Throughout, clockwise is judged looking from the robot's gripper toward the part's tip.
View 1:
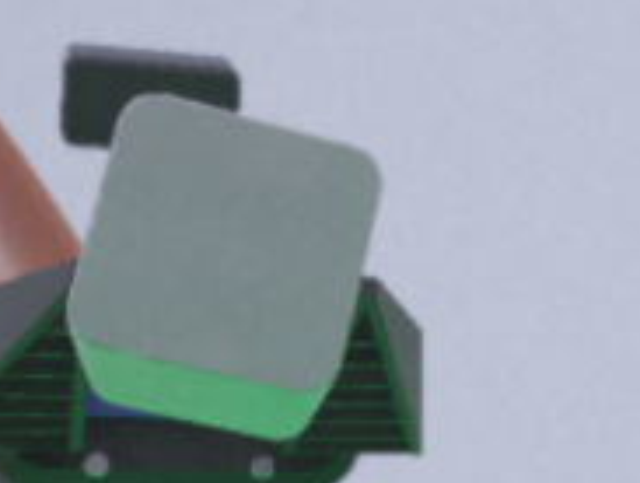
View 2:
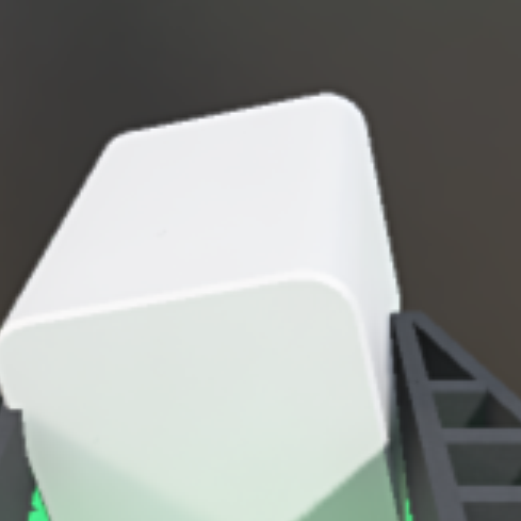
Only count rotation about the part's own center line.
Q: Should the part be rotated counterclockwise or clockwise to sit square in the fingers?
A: Clockwise
